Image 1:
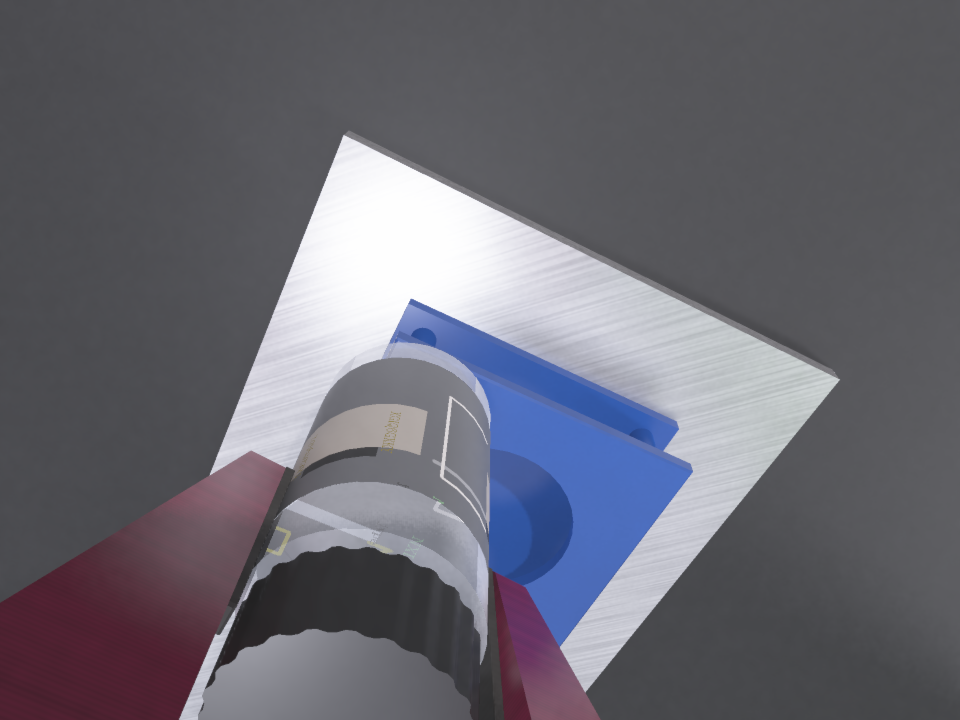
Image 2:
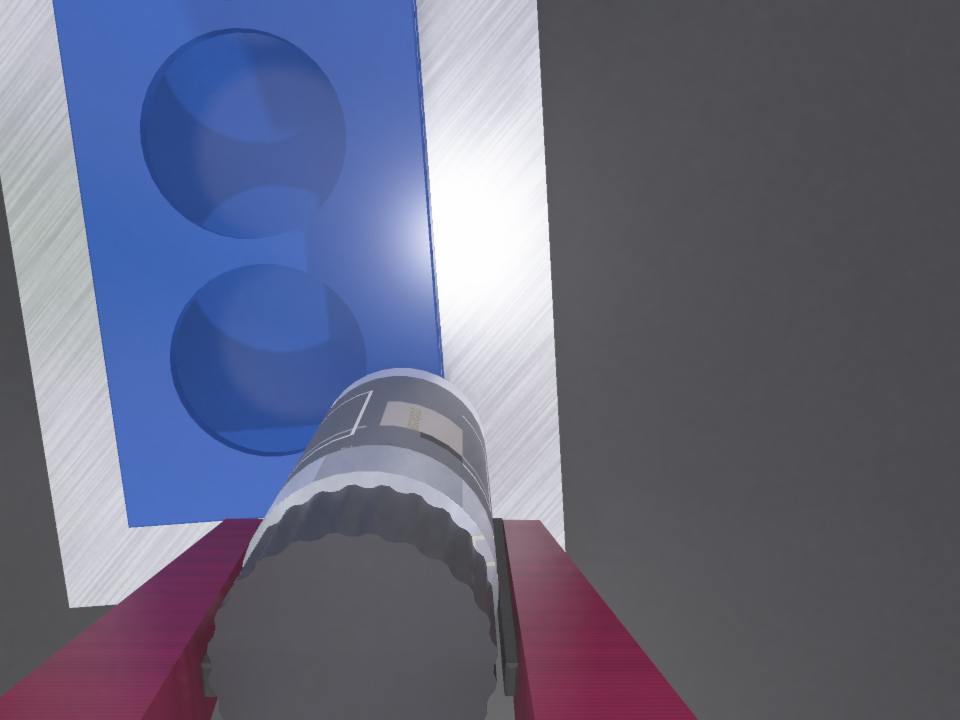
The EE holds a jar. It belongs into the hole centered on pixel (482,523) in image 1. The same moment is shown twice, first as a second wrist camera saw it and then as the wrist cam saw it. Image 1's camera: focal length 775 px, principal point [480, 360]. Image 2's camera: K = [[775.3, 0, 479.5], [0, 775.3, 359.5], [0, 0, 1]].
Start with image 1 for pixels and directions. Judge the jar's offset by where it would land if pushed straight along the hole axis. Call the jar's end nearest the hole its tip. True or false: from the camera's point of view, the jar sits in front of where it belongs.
True
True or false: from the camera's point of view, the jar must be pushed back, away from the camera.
True
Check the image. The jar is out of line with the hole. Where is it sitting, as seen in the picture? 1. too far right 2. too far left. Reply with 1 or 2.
2
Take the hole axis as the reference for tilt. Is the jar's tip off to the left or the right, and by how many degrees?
The left, 2°
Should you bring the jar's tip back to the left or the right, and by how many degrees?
The right, 2°
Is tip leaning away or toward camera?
away
